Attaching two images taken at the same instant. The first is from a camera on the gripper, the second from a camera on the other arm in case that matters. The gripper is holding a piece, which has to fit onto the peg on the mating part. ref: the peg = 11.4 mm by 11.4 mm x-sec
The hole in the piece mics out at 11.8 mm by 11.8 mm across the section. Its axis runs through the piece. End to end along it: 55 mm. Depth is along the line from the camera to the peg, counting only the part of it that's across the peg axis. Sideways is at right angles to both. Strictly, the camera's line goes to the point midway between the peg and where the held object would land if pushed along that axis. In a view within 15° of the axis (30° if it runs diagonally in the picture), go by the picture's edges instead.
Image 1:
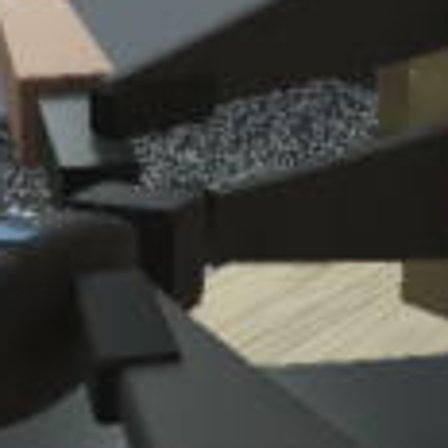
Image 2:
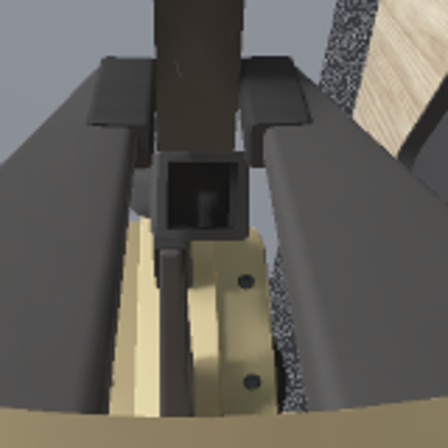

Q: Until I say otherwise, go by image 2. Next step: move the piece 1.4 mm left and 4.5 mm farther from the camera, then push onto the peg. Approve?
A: No. Swing the piece's rear end 7° right and 34° closer to the camera, pivoting on its leading end. Then make that move, and guide it straight on.
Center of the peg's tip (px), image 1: x=101, y=201
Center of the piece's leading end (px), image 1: x=151, y=243
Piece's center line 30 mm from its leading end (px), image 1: x=38, y=307
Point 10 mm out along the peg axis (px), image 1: x=111, y=225
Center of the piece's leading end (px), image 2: x=202, y=195
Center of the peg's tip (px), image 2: x=196, y=123
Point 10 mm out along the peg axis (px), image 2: x=195, y=158
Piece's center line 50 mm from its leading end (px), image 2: x=172, y=188
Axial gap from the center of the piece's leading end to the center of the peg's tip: 14.7 mm
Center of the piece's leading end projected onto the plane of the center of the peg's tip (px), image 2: x=204, y=145
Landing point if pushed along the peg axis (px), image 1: x=132, y=206
